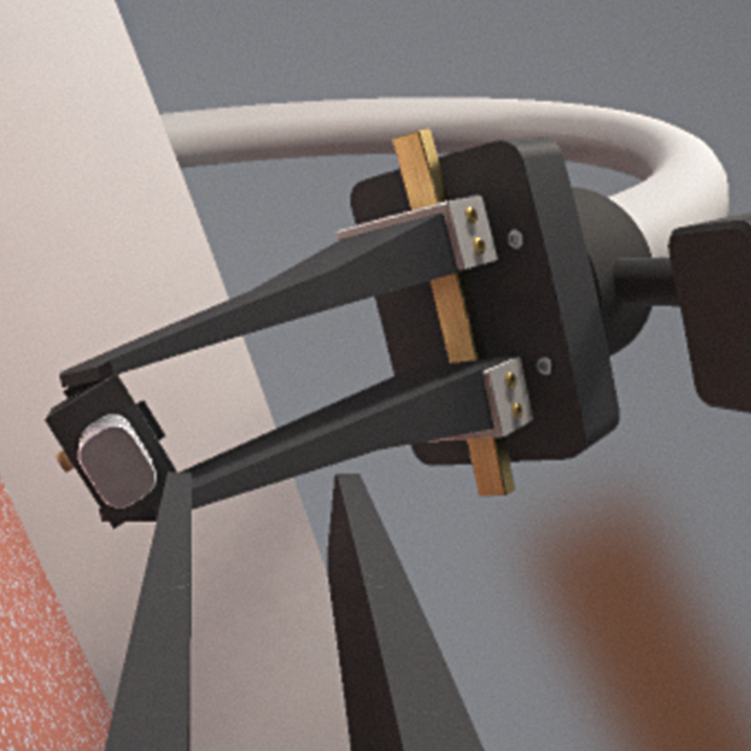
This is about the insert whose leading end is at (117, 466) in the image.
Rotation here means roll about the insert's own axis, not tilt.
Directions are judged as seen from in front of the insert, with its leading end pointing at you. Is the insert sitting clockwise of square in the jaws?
No
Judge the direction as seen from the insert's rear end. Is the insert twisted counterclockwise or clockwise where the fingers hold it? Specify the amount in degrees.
Clockwise, 15.7°
